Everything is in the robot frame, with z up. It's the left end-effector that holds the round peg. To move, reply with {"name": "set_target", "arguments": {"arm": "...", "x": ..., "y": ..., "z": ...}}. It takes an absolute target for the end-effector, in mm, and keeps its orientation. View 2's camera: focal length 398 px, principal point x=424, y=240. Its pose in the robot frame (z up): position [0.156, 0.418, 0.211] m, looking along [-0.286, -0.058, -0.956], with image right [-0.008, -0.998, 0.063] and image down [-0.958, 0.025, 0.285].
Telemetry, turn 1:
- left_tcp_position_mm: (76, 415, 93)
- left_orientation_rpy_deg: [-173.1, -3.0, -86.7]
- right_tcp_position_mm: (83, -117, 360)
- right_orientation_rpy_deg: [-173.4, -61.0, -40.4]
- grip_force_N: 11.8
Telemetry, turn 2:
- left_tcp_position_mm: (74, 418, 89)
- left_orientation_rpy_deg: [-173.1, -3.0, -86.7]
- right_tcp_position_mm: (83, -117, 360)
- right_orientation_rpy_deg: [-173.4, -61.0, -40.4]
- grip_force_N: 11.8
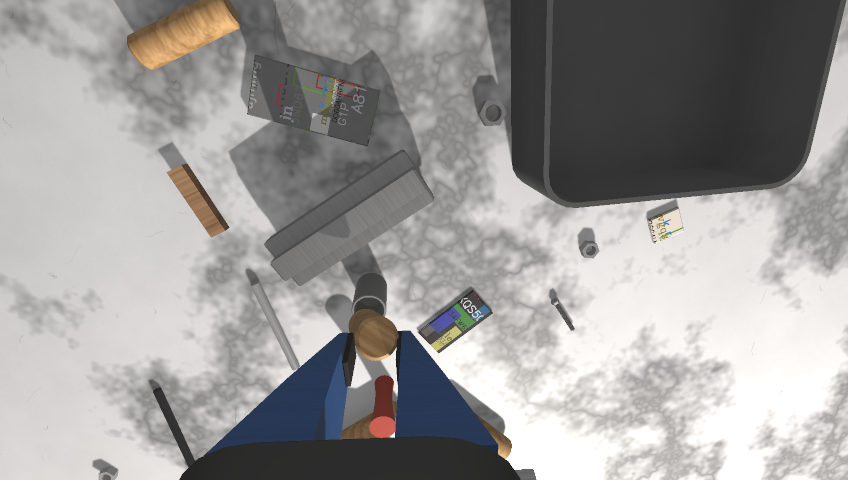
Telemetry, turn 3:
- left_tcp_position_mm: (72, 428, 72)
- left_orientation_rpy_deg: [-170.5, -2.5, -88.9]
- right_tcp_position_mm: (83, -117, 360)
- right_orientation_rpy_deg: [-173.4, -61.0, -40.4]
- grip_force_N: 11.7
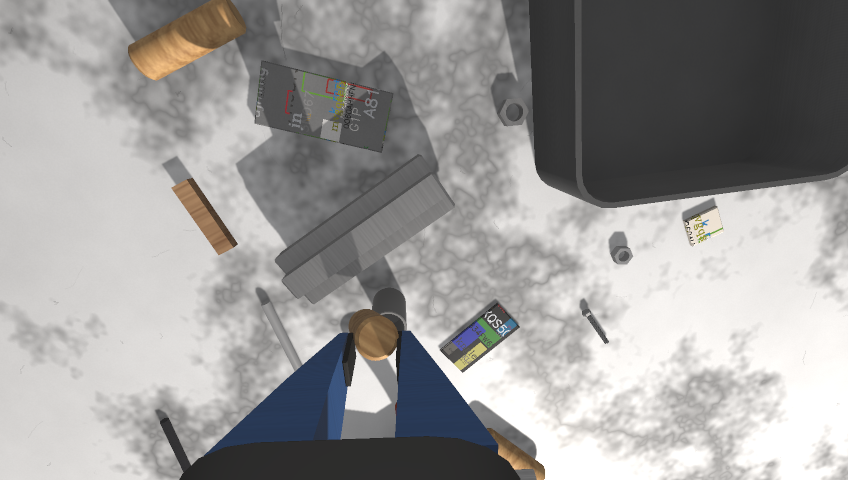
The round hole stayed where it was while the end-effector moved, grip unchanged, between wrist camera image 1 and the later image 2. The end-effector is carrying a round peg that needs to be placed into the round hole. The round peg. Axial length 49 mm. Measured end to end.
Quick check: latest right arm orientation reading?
[-173.4, -61.0, -40.4]
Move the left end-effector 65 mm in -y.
{"name": "set_target", "arguments": {"arm": "left", "x": 72, "y": 363, "z": 72}}
